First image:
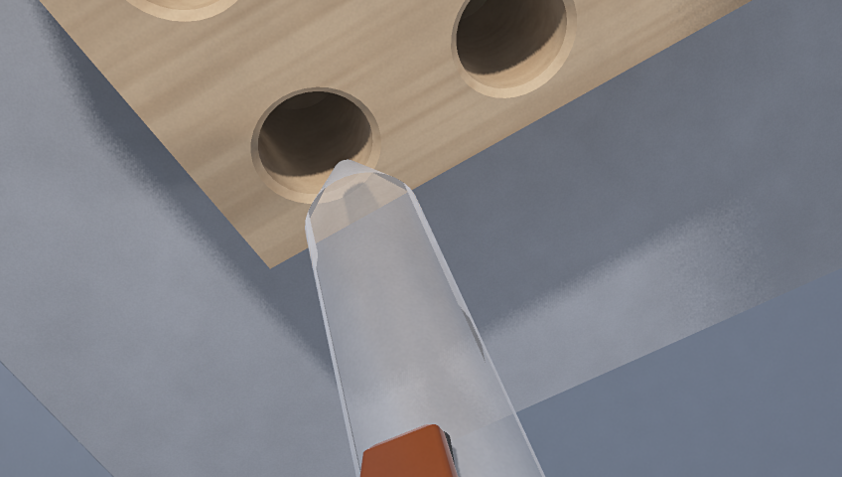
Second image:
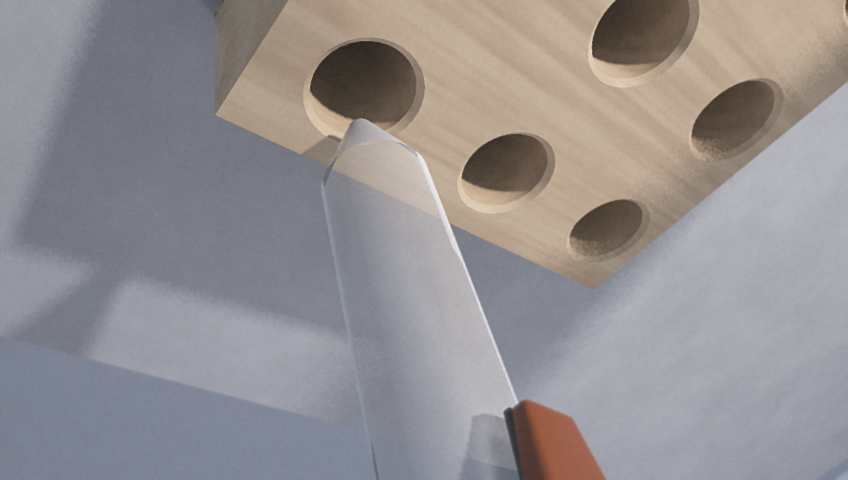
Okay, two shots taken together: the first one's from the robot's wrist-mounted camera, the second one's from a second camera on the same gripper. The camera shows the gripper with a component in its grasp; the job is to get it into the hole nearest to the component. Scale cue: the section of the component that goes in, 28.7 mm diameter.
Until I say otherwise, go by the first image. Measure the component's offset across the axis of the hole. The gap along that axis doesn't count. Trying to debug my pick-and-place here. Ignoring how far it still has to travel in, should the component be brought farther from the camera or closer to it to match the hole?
Closer
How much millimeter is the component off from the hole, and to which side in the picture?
5.7 mm to the right
